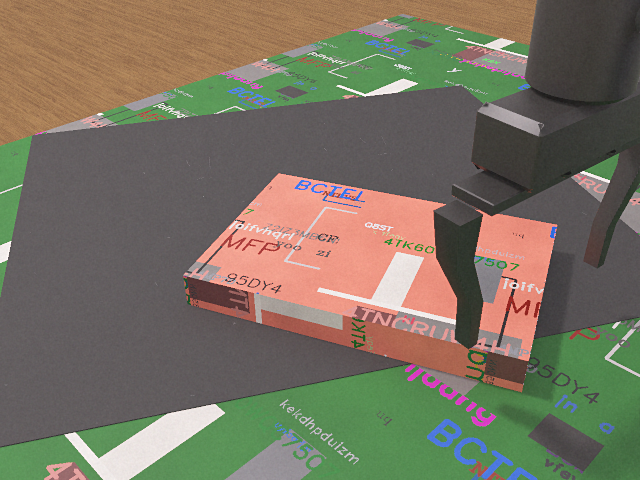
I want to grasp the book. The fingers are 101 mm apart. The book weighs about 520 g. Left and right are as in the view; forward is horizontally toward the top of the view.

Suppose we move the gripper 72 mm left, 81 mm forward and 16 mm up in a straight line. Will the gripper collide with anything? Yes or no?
No
